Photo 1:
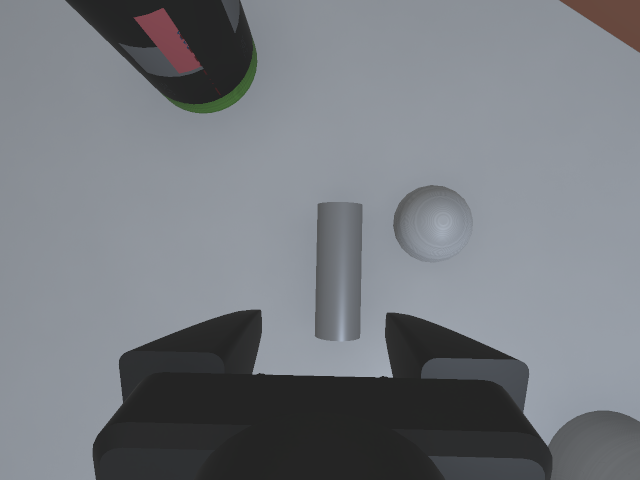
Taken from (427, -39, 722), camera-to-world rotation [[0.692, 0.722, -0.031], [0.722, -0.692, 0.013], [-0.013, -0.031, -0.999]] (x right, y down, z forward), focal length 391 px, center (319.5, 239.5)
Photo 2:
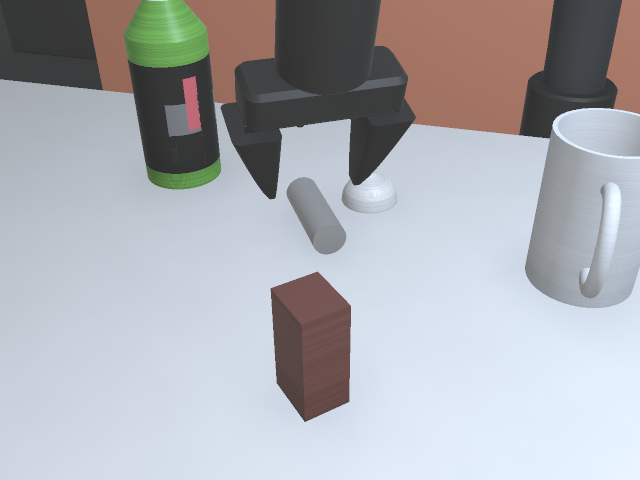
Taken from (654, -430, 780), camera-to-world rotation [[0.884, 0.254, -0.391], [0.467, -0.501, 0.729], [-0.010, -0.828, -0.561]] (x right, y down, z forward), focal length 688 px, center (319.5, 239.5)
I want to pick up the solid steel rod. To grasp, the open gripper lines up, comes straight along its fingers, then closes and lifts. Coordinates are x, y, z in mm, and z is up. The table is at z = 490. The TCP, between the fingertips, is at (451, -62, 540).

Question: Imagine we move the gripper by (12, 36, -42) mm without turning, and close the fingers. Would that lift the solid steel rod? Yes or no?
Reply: No
